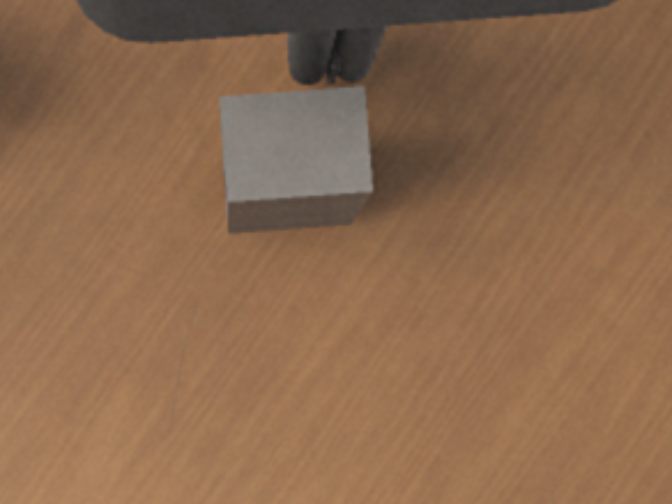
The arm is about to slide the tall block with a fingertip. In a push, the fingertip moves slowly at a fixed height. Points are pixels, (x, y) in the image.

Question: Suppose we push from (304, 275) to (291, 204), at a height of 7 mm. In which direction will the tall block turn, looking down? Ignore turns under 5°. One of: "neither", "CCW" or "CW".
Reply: neither
